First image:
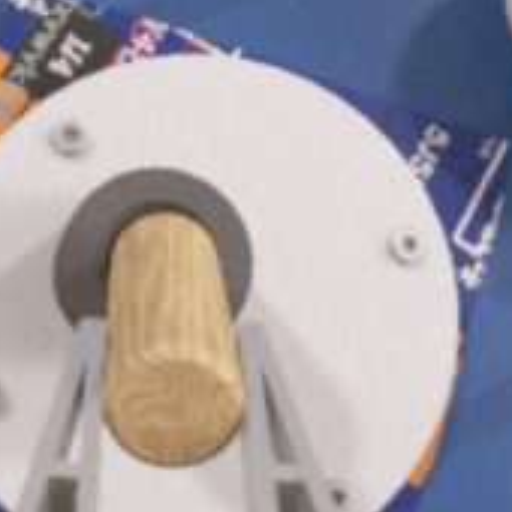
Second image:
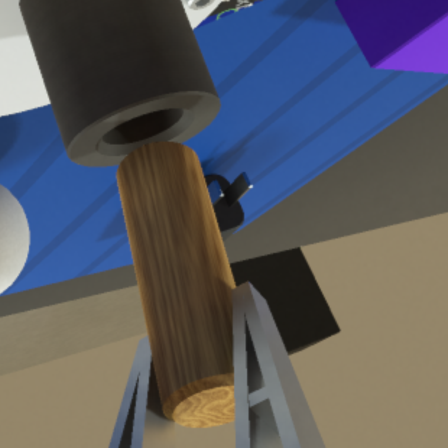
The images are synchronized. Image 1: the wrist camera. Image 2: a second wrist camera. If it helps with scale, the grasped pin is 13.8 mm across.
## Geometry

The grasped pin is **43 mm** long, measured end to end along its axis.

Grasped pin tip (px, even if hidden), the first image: (163, 261)
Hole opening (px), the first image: (158, 263)
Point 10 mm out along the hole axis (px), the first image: (168, 258)
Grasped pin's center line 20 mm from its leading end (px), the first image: (168, 320)
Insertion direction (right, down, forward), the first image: [-0.09, 0.16, 0.98]
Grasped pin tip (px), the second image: (156, 166)
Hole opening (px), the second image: (145, 133)
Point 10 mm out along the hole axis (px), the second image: (164, 187)
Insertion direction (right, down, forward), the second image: [-0.32, -0.91, 0.27]
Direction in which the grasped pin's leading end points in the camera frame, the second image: [-0.18, -0.75, 0.64]
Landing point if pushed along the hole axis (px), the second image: (145, 133)
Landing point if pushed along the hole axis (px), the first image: (157, 264)

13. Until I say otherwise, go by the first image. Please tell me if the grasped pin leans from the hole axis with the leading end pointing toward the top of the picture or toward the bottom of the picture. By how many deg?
Up, 23.7 degrees

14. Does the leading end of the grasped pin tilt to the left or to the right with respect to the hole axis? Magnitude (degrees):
Right, 5.7 degrees

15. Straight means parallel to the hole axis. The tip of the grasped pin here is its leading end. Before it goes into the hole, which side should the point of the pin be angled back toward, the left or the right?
It should be angled back toward the left.
